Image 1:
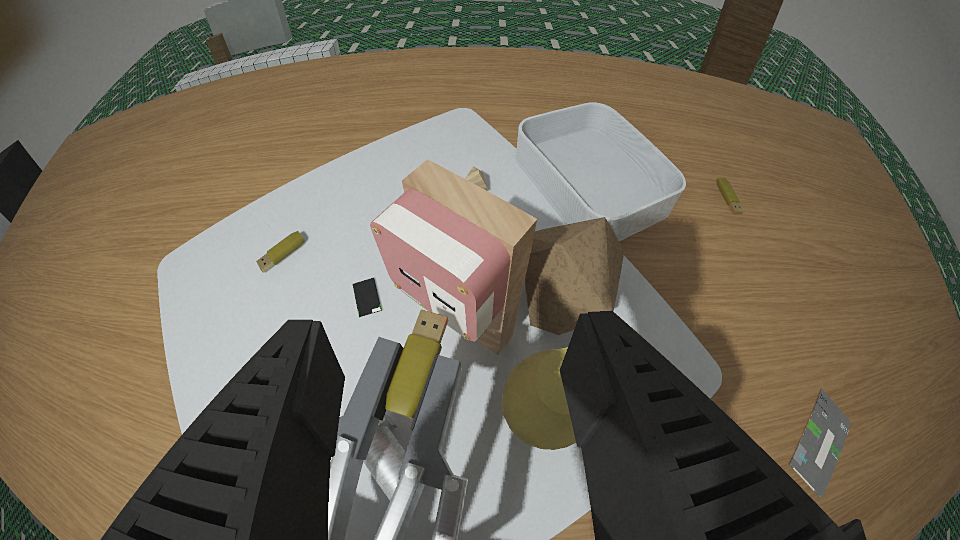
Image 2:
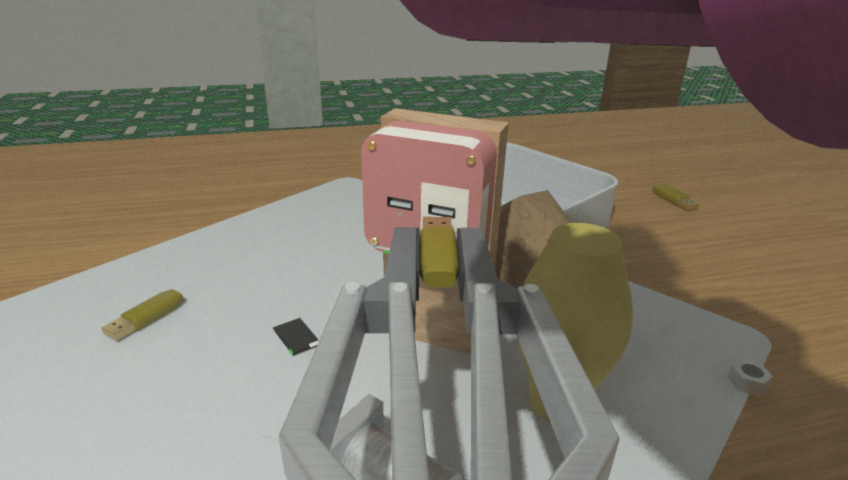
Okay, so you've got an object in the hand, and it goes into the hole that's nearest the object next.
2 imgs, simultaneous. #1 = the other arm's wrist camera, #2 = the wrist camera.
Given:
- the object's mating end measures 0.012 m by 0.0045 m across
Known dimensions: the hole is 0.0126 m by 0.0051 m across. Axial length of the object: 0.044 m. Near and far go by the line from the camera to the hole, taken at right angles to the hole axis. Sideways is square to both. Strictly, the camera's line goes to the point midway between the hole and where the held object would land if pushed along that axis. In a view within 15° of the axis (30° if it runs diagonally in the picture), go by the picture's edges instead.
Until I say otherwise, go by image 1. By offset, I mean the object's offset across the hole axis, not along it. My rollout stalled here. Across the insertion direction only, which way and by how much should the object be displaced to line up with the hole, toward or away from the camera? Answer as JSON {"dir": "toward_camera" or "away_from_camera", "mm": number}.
{"dir": "toward_camera", "mm": 1.7}
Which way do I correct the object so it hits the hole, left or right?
left
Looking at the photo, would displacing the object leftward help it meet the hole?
Yes
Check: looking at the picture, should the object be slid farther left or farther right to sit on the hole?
Farther left
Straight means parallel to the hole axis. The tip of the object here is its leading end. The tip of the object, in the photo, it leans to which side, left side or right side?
left
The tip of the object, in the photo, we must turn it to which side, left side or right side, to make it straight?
right
